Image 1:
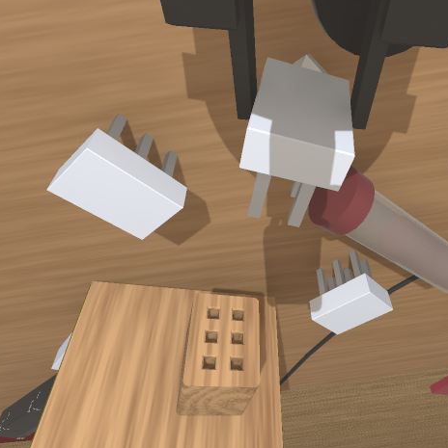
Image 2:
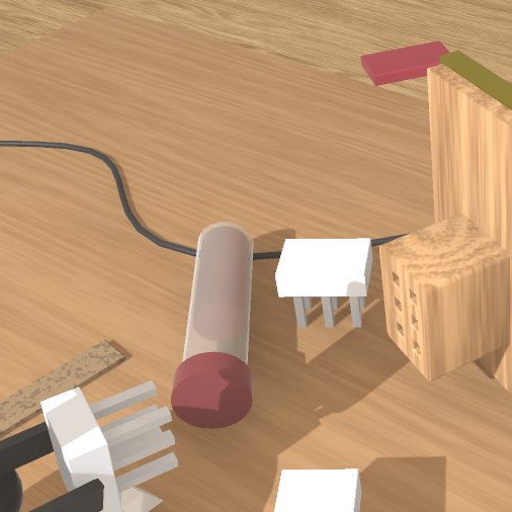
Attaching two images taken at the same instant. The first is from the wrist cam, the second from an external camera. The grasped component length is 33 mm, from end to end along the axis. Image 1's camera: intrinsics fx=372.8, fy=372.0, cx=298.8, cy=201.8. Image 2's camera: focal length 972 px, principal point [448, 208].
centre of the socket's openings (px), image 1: [225, 336]
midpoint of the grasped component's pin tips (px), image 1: [278, 189]
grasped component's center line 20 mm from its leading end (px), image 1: [293, 140]
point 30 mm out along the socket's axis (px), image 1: [237, 301]
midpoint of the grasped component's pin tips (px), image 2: [165, 423]
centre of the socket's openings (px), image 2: [405, 313]
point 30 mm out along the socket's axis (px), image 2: [331, 346]
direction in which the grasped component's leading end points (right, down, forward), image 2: [0.82, -0.30, 0.48]
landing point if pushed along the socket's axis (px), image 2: [403, 318]
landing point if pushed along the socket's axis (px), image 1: [229, 329]
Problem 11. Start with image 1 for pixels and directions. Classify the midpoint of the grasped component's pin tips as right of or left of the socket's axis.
right
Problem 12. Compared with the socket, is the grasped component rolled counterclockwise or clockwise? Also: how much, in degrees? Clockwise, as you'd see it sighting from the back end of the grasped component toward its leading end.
8° clockwise
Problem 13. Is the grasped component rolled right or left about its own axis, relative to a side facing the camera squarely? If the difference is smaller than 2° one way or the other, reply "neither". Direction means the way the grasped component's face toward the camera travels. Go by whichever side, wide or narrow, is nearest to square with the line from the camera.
right
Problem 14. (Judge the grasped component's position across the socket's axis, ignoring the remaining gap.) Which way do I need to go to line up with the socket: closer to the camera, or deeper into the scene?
Closer to the camera.
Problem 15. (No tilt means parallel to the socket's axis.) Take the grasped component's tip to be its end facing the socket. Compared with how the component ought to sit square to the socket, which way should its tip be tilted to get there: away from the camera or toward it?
Toward it
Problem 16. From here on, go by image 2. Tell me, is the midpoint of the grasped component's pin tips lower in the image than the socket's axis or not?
yes
